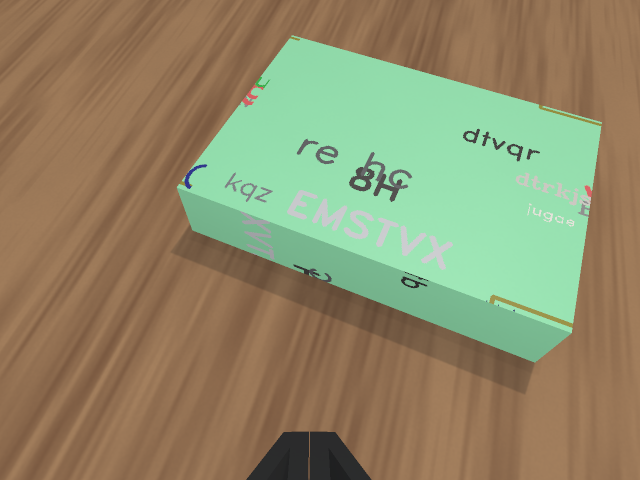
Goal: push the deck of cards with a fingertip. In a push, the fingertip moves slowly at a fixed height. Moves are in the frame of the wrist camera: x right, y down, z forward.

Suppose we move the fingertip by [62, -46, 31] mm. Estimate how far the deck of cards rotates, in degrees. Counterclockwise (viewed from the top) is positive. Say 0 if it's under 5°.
31
